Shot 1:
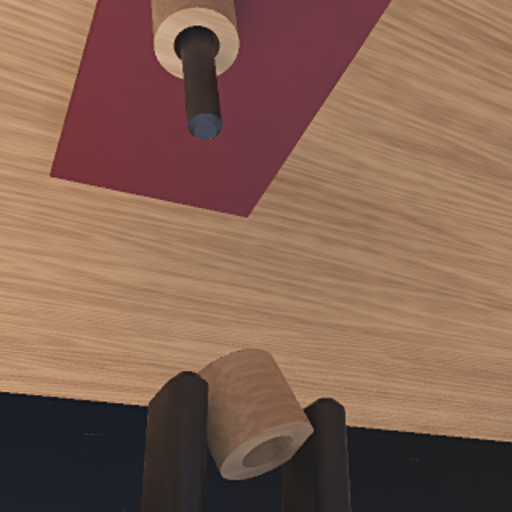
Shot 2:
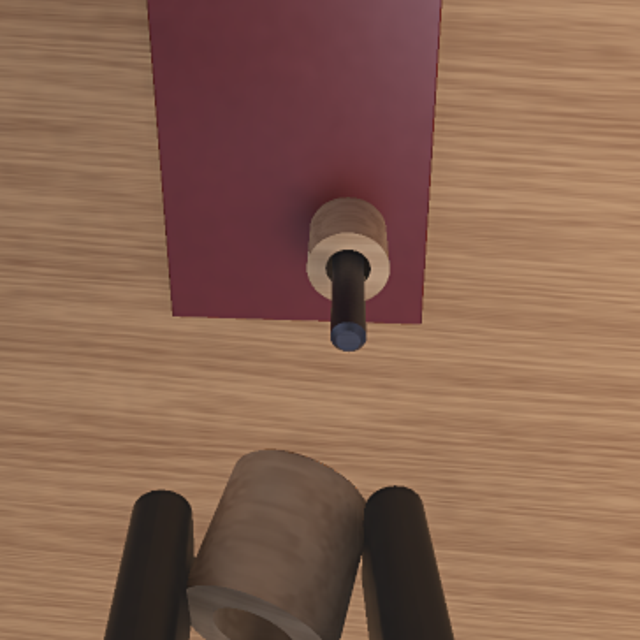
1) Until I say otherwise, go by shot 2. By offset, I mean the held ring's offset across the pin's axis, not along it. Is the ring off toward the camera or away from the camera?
toward the camera
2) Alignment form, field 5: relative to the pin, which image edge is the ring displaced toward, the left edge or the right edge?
Left edge
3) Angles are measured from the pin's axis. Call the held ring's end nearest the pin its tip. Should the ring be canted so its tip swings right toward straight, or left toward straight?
Left
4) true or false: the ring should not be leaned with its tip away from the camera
false
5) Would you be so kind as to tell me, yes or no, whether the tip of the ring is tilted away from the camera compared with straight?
No
